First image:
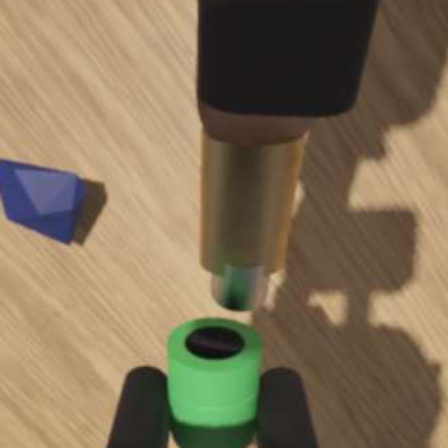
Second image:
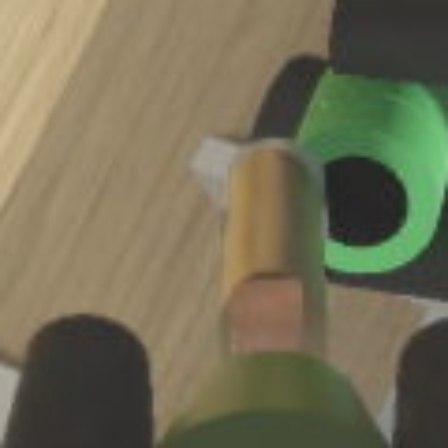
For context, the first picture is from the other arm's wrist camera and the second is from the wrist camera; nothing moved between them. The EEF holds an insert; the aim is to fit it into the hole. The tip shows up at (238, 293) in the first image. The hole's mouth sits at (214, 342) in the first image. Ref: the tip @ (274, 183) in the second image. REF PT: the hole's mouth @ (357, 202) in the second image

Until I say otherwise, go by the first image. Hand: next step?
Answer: Tilt the insert's tail end 11° farther from the camera, pivoting on its tip. Move the insert 4 mm left and 9 mm closer to the camera. Then guide it straight in.
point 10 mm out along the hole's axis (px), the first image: (215, 297)
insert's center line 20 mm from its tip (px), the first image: (247, 203)
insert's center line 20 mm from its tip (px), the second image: (274, 276)
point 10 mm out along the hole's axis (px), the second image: (343, 246)
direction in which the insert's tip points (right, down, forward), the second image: [0.00, -0.59, 0.81]
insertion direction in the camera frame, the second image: [0.20, -0.59, 0.78]
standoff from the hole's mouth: 6 mm
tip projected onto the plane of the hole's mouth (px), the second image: (285, 158)
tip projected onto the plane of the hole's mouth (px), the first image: (237, 319)

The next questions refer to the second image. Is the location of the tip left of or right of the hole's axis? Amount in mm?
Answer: 9 mm left

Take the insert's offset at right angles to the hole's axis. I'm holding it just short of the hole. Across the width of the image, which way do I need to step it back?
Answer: To the right.
